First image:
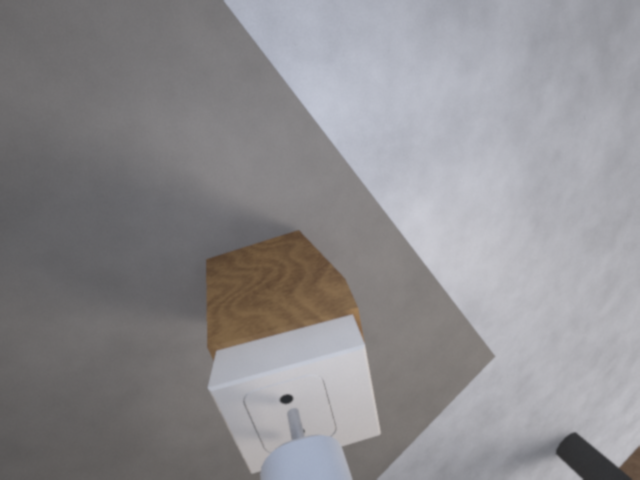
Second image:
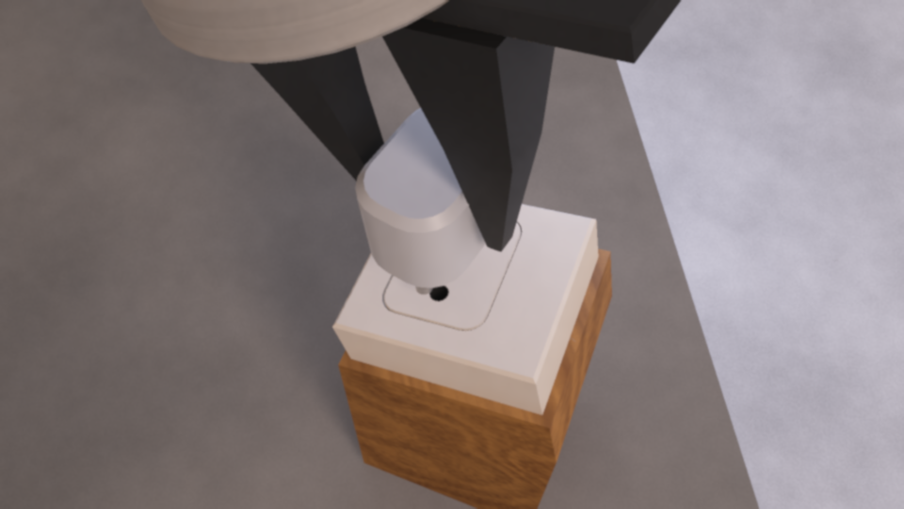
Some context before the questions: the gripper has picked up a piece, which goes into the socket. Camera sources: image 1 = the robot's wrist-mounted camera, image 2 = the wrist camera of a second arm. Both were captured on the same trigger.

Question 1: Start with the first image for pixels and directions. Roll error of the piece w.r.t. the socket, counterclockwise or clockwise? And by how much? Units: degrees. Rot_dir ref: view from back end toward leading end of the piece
clockwise, 12°

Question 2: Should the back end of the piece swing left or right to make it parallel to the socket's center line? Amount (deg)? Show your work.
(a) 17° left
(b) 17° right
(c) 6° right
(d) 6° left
Leading end at (293, 430)
10 mm back along its center line: (298, 457)
If it were straight, that would be at (295, 458)
The difference has a component of 3.4 px right
At about 3.01 px/mm, that's 3.4 / 3.01 = 1.1 mm
Its back end leans asin(1.1 / 10) = 6° that way, so its leading end points left
=> d

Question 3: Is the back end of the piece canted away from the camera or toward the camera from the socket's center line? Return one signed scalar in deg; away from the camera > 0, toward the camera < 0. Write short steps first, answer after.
If it were straight, the piece would be seen about 54° from end-on
It's seen about 52° from end-on
Its back end leans 54 - 52 = 2° toward the camera, so its leading end points away from the camera
=> -2

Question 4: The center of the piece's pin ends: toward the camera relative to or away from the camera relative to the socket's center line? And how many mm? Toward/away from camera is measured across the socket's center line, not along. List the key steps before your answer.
The first image: leading end at (293, 430), socket at (292, 416)
The second image: leading end at (445, 261), socket at (452, 263)
Let g be the gap along the axis, d the offset away from the first image's camera, and s the offset to the right in the first image
s ≈ 0.0 mm
In the first image it looks 4.6 mm out along the axis: 0.79 g + 0.61 d = 4.6
In the second image it looks 1.1 mm out along the axis: 0.58 g - 0.56 d - 0.6 s = 1.1
Solving: g = 4.1 mm, d = 2.3 mm
=> away, 2.3 mm
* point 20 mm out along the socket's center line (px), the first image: (296, 473)
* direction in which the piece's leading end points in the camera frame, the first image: [-0.28, -0.34, 0.90]
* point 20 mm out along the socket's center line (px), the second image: (438, 218)
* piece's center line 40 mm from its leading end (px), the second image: (432, 163)
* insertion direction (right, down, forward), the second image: [0.17, 0.56, 0.81]
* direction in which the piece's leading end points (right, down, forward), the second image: [0.06, 0.55, 0.84]
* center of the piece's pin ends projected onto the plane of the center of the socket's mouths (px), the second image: (447, 270)
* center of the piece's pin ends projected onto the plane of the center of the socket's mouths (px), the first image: (292, 420)

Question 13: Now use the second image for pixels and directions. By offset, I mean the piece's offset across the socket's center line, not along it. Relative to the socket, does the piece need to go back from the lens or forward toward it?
Back from the lens, 1.6 mm.
